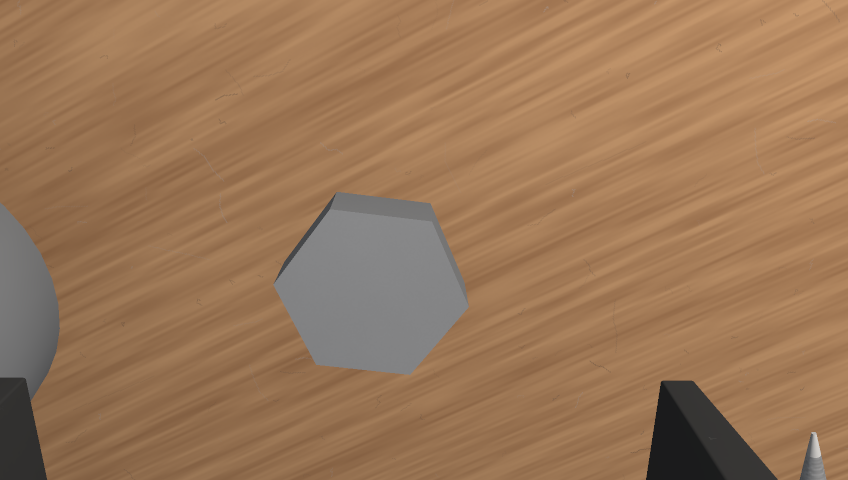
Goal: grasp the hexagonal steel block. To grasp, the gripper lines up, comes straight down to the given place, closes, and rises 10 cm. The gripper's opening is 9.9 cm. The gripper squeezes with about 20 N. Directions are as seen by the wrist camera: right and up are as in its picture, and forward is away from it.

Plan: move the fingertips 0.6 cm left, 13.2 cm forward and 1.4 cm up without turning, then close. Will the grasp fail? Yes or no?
No
